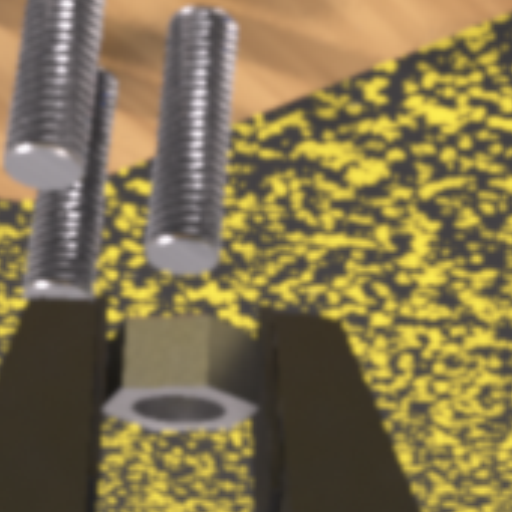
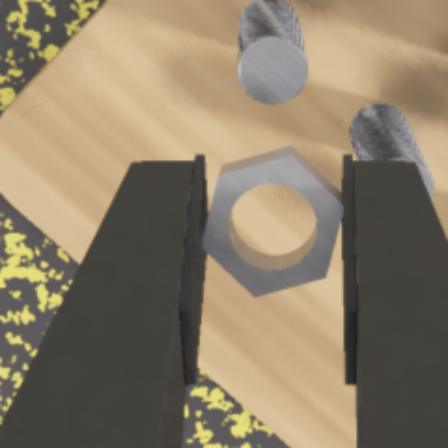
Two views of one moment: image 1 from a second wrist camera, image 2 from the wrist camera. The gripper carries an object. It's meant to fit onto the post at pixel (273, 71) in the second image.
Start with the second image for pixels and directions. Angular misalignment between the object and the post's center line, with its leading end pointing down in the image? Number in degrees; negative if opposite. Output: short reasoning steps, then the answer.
Leading end at (274, 213)
10 mm back along its center line: (271, 233)
If it were straight, that would be at (276, 243)
The difference has a component of 9.8 px up in the image
At about 9.86 px/mm, that's 9.8 / 9.86 = 1.0 mm
Its rear end leans asin(1.0 / 10) = 6° that way, so its leading end points down in the image
Final answer: 6
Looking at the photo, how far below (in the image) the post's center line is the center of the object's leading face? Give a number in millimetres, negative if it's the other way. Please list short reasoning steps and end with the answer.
Leading end at (274, 213), post at (273, 71)
Gap along the axis ≈ 14.9 mm
Pushed straight on, it lands at (271, 175)
Its miss has a component of 103.2 px down in the image
Scale that way ≈ 8.73 px/mm
Offset = 103.2 / 8.73 = 11.8 mm
Final answer: 11.8
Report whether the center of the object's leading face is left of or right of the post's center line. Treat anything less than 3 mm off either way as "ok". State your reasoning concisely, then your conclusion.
Leading end at (274, 213), post at (273, 71)
Gap along the axis ≈ 14.9 mm
Pushed straight on, it lands at (271, 175)
Its miss has a component of 2.0 px left
Scale that way ≈ 8.98 px/mm
Offset = 2.0 / 8.98 = 0.2 mm
Final answer: ok
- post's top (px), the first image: (181, 257)
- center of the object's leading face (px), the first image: (182, 339)
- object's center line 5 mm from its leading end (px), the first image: (179, 390)
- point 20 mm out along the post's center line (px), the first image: (165, 437)
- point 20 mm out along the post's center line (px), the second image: (277, 113)
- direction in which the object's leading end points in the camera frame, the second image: [0.00, -0.18, 0.98]
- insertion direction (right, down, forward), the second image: [-0.05, -0.27, 0.96]
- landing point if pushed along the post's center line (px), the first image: (194, 199)
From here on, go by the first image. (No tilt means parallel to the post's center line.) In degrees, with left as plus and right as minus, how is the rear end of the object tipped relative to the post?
-2°
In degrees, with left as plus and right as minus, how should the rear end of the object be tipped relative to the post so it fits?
+2°
